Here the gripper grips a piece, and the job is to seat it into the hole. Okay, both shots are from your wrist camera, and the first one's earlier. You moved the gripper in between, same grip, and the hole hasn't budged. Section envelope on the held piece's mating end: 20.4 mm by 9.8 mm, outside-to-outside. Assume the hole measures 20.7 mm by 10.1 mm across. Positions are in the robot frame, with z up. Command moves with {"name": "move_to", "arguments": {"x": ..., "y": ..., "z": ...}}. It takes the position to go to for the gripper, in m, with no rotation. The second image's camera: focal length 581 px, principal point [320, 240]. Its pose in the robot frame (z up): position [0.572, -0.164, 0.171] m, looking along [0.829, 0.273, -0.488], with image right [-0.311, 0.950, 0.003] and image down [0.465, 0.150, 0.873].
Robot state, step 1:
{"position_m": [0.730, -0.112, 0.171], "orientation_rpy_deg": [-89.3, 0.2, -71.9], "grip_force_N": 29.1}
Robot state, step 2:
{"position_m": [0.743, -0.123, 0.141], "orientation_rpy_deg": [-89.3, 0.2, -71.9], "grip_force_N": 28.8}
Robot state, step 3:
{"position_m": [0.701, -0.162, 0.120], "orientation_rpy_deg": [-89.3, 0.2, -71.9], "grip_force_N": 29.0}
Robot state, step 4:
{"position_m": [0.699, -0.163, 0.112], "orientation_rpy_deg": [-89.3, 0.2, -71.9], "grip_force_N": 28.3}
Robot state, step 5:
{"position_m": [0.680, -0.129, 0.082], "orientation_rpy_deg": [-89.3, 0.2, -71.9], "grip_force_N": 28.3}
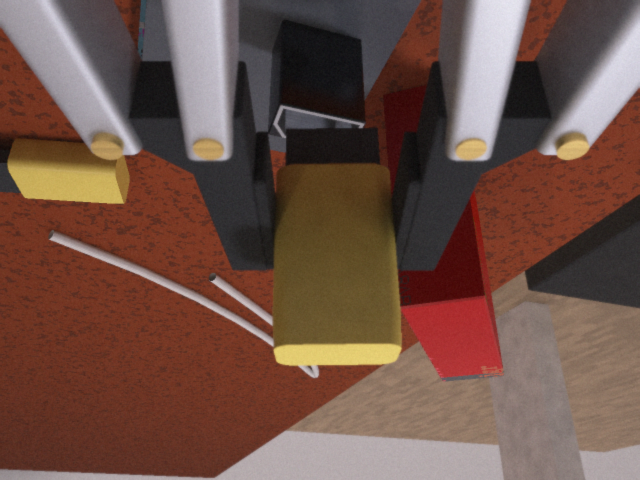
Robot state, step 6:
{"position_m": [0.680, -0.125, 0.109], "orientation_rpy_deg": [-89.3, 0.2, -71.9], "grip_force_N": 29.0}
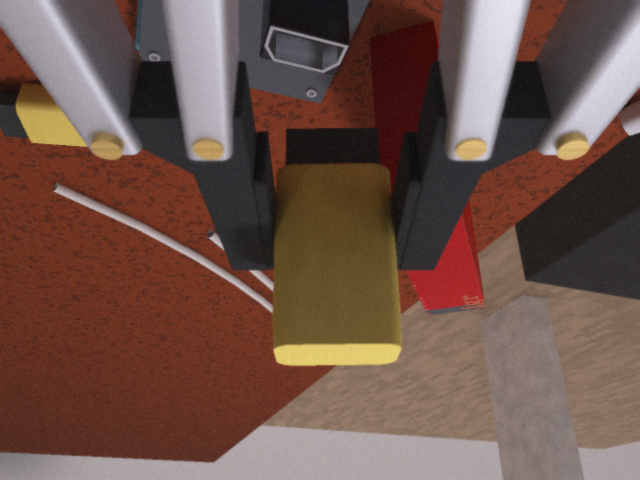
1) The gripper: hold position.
{"name": "move_to", "arguments": {"x": 0.680, "y": -0.125, "z": 0.109}}

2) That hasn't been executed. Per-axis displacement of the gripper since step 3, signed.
[-0.021, 0.037, -0.011]
